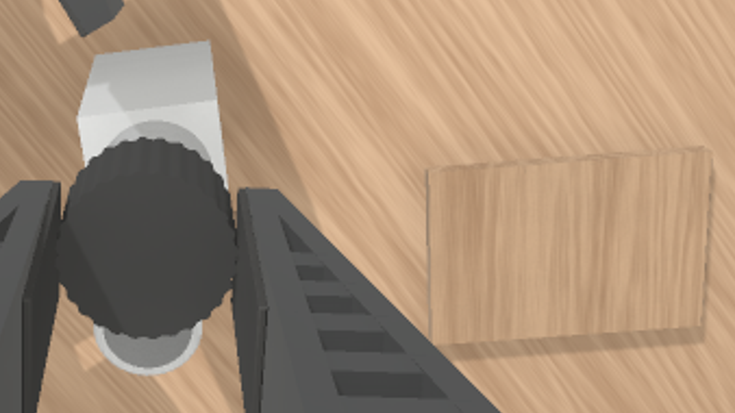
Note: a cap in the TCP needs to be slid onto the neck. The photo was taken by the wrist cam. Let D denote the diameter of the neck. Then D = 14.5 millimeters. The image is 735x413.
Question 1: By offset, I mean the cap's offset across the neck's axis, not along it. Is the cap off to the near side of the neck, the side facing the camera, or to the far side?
near
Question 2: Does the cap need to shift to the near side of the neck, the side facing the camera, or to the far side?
far
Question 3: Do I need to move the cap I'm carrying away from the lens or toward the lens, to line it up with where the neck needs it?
I need to move it away from the lens.
